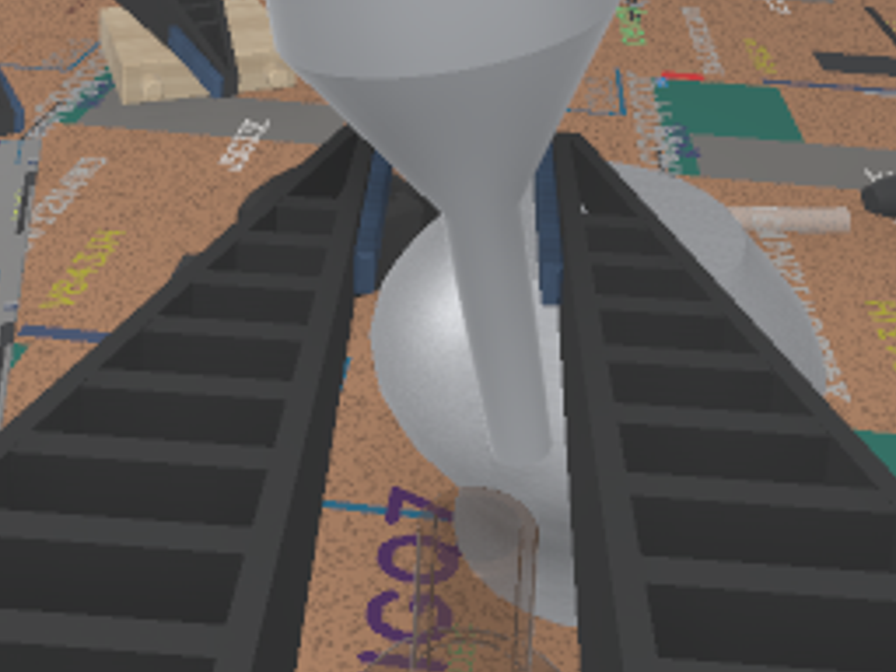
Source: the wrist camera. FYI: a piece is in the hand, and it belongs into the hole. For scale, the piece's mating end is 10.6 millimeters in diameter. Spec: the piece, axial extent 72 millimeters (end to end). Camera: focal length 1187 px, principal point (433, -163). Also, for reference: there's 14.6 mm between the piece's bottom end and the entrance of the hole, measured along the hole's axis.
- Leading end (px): (521, 444)
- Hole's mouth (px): (478, 526)
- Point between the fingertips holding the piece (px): (464, 143)
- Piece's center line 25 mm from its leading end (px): (492, 274)
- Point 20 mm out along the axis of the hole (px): (485, 395)
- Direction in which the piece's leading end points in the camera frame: [0.16, 0.97, 0.17]
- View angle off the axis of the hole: 50.4°
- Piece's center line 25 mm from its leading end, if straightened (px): (531, 271)
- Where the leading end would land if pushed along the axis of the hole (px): (515, 541)
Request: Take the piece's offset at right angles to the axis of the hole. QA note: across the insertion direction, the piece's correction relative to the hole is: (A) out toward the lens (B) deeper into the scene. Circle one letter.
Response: B
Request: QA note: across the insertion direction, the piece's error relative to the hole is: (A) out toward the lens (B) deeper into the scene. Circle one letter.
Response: A
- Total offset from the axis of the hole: 5.5 mm
